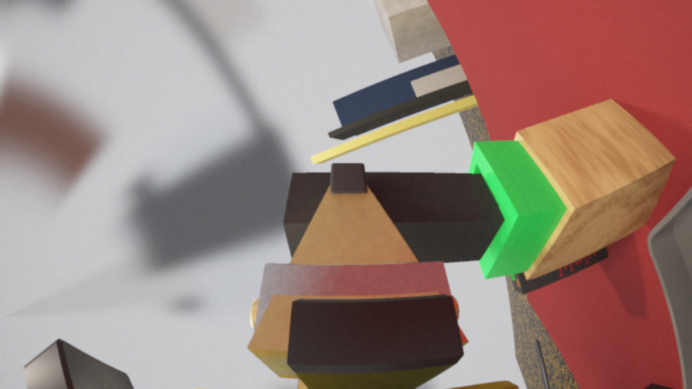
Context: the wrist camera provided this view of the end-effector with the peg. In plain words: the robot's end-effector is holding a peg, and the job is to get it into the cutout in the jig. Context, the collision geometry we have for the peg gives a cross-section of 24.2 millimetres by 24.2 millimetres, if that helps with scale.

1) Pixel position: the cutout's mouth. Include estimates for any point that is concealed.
(480, 205)
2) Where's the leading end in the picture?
(481, 217)
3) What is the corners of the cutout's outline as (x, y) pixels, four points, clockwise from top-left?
(476, 162), (499, 206), (482, 247), (465, 204)
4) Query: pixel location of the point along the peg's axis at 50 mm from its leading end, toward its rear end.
(354, 219)
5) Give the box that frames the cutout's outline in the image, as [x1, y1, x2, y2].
[465, 162, 499, 247]
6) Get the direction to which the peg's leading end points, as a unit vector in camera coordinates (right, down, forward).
[1.00, -0.01, -0.01]
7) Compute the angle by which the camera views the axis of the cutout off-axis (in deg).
66 degrees
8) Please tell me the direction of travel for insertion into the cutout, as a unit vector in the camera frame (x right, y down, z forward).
[0.99, -0.09, -0.08]
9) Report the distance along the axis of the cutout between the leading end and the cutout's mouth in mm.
3 mm
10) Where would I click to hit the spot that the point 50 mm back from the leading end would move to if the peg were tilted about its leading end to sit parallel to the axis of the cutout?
(354, 229)
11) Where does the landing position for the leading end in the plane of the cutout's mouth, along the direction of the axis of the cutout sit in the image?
(488, 216)
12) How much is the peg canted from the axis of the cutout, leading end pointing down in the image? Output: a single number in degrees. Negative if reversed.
4
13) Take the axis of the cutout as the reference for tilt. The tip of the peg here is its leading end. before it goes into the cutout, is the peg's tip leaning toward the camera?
no
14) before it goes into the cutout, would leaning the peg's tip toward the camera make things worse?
no
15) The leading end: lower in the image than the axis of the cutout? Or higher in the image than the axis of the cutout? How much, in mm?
Lower, 5 mm
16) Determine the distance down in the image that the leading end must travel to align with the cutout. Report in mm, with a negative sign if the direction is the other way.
-5
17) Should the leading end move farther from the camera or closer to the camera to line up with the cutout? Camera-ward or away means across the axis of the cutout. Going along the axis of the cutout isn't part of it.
Farther
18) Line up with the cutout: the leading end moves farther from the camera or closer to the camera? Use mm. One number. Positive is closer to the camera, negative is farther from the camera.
-7
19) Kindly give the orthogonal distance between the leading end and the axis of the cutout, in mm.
9 mm
